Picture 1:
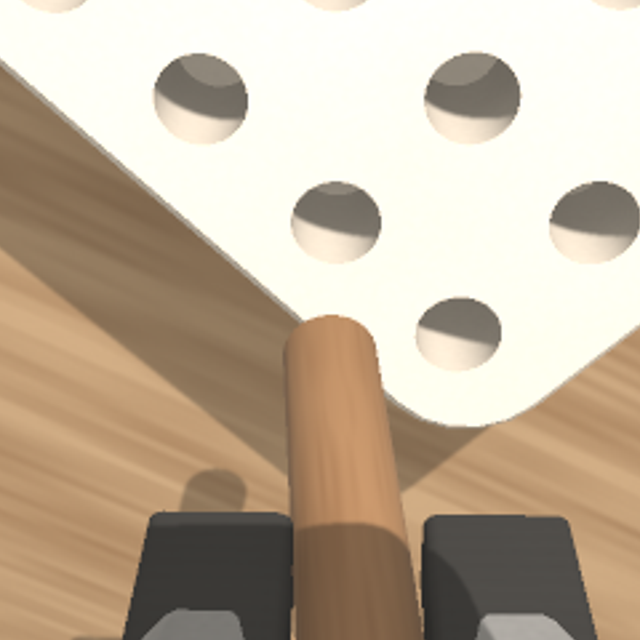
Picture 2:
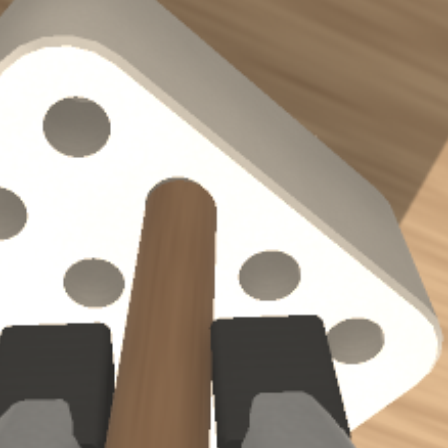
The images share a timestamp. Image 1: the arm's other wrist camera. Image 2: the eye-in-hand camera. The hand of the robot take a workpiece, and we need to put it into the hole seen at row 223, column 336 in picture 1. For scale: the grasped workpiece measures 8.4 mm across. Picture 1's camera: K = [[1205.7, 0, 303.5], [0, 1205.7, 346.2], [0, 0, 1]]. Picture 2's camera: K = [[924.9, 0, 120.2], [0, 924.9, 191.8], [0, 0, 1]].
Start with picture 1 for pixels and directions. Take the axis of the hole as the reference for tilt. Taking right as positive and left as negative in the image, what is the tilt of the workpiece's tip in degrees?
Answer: -4°
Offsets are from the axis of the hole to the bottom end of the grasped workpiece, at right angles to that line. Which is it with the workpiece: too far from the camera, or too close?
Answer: Too far from the camera, 6.9 mm.
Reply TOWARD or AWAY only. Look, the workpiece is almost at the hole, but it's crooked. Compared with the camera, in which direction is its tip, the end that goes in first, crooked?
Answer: TOWARD
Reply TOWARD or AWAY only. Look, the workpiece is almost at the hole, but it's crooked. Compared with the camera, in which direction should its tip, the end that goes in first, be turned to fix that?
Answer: AWAY
